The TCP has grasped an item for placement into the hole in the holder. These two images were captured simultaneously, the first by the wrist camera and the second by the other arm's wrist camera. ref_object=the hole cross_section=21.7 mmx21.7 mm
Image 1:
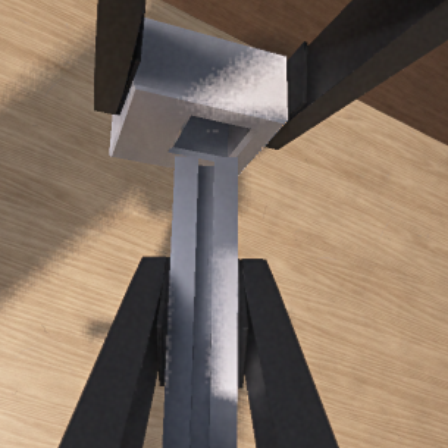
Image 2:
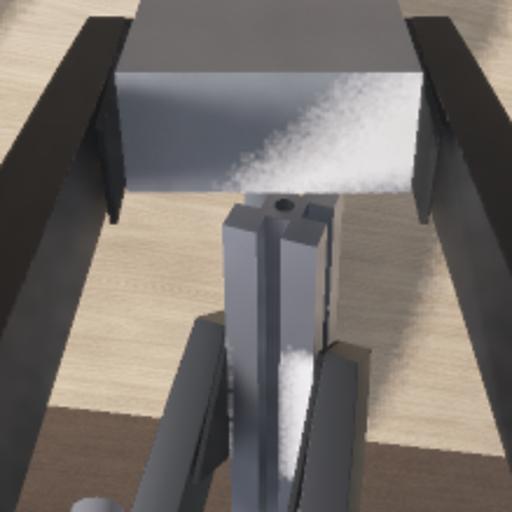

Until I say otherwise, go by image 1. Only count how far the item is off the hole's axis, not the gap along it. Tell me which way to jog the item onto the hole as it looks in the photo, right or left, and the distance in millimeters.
Right, 1.4 millimeters
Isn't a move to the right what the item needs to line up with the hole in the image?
Yes
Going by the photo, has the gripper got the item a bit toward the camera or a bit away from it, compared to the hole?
A bit toward the camera, 5.3 mm.
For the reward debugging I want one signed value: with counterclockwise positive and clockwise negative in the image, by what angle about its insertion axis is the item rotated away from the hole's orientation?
19°
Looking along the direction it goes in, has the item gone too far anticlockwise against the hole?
Yes
